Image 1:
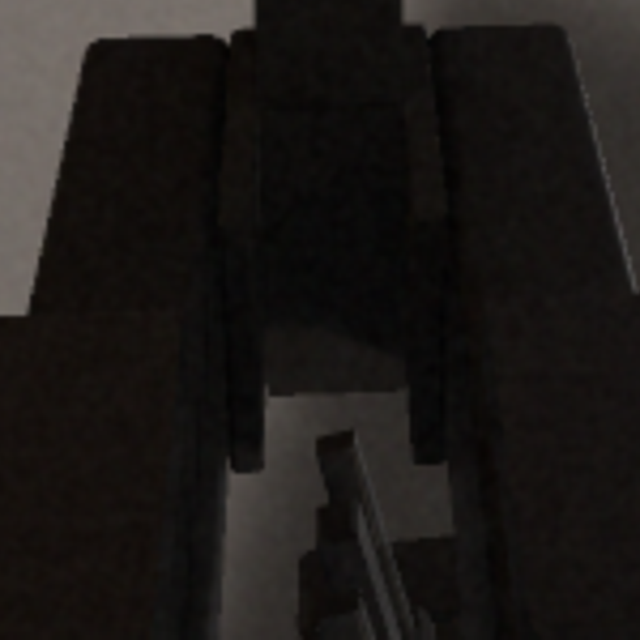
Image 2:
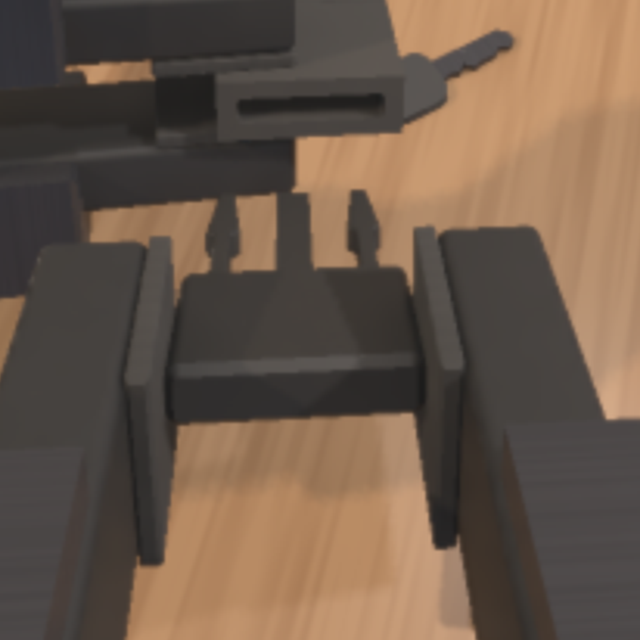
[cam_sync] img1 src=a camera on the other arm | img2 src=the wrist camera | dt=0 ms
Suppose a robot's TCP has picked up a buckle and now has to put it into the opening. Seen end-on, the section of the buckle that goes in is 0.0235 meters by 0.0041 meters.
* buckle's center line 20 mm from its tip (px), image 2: (294, 271)
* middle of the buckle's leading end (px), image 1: (335, 518)
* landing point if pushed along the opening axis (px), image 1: (330, 298)
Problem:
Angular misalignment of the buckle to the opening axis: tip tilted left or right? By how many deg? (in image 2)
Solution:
0.8° right
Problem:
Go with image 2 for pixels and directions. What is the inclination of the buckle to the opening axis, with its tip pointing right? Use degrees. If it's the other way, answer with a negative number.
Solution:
0.8
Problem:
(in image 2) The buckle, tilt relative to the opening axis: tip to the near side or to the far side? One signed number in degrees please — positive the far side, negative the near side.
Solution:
13.4
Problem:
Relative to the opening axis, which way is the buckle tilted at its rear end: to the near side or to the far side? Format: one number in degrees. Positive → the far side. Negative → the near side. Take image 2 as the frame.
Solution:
-13.4
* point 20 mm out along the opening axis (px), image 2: (318, 183)
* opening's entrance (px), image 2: (311, 108)
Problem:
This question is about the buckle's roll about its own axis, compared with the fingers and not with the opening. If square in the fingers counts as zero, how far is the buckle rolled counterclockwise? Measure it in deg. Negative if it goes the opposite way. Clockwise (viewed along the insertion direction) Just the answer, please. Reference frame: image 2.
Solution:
0.0
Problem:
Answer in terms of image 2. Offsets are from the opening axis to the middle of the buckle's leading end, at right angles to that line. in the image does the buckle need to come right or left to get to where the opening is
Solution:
right
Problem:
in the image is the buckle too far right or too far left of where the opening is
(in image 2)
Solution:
too far left
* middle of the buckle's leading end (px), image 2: (293, 204)
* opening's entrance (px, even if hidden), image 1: (333, 268)
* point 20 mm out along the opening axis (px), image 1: (337, 446)
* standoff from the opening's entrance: 24.4 mm
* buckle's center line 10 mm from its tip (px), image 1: (362, 601)
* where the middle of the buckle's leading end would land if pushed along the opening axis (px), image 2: (287, 111)
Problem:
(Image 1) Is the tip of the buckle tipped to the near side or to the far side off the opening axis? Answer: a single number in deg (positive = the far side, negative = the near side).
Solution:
1.7
